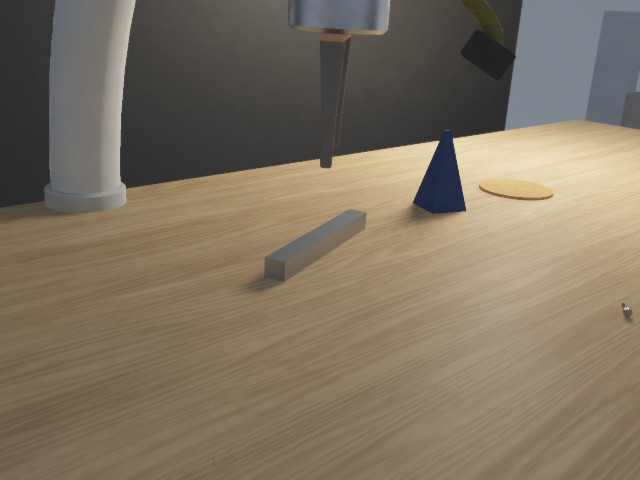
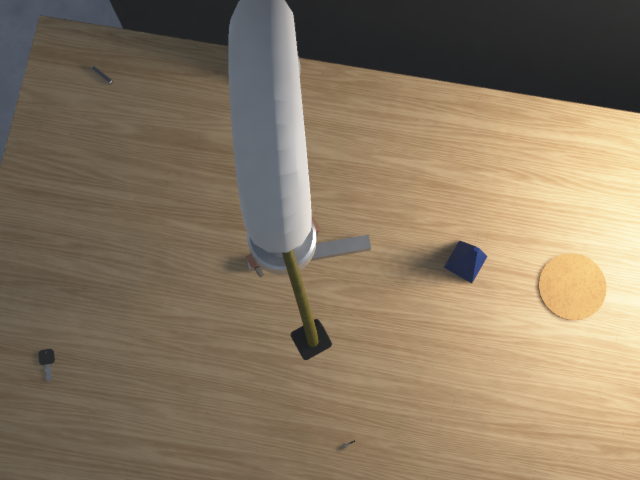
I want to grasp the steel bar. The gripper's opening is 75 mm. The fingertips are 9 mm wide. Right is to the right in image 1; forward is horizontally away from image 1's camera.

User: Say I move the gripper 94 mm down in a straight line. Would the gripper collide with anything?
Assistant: Yes.
